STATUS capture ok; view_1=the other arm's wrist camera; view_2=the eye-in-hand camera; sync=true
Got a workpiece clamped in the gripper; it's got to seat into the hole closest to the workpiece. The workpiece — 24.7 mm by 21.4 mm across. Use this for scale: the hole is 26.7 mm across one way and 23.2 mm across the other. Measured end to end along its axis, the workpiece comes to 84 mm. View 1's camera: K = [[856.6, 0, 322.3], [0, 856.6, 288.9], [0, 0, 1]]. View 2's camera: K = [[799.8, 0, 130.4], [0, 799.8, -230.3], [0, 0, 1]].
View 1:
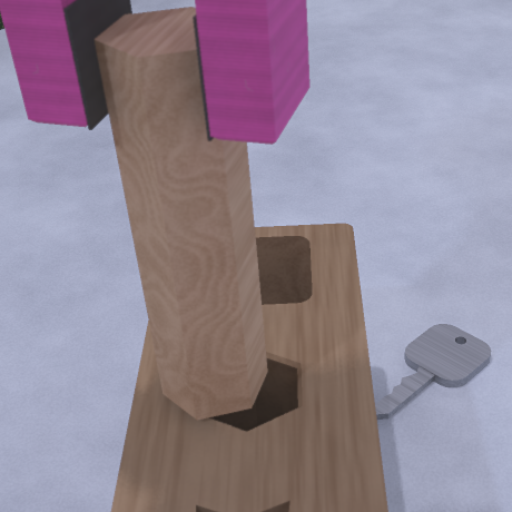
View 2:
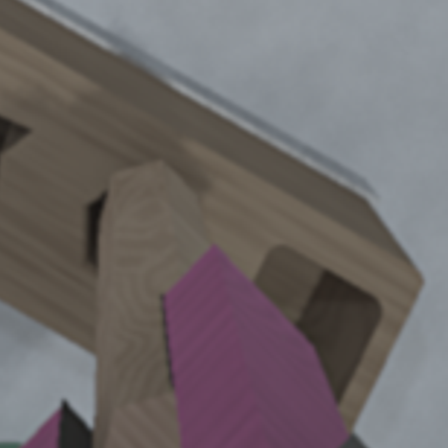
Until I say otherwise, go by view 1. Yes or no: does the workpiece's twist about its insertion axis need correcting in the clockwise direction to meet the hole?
No
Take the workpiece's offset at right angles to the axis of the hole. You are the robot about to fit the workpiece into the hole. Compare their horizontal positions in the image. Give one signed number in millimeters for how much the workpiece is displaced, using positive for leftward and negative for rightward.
+7.3 mm
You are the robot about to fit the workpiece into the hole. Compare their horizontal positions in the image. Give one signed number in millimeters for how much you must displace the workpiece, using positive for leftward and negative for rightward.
-7.3 mm
